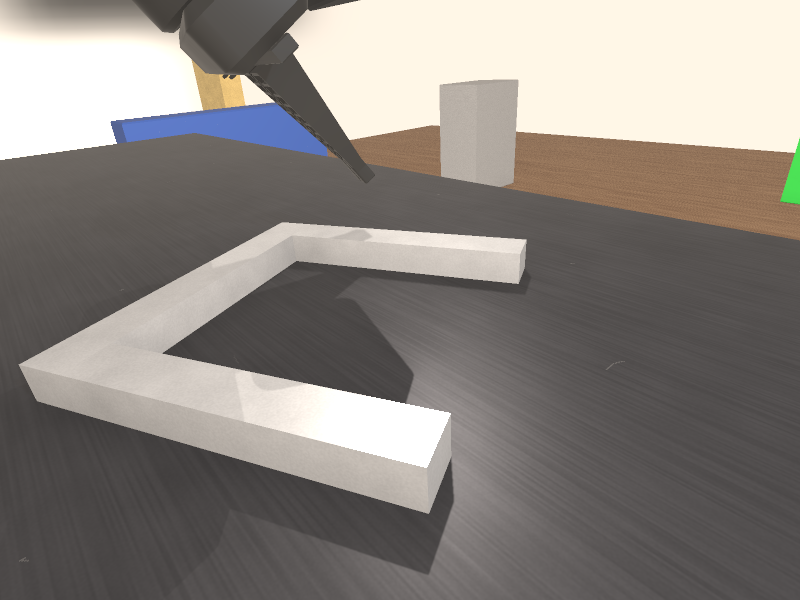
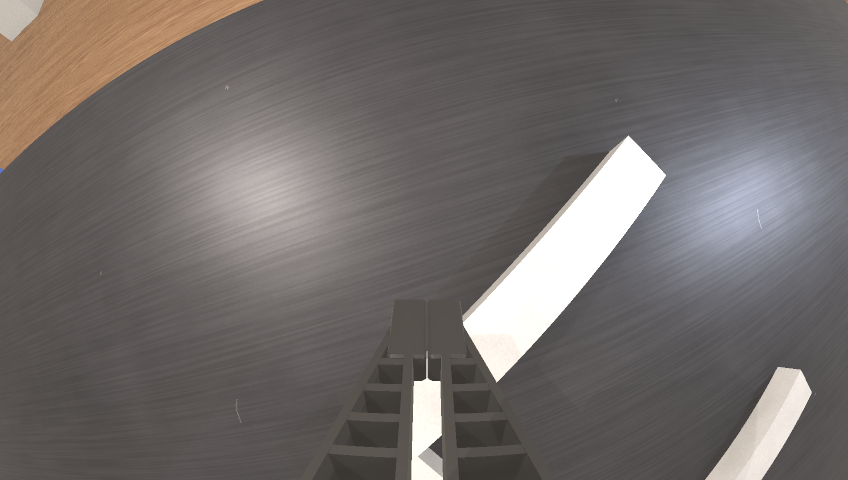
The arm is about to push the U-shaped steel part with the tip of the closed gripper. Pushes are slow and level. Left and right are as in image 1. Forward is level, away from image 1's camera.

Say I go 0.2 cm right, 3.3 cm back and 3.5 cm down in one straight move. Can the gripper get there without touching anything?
No
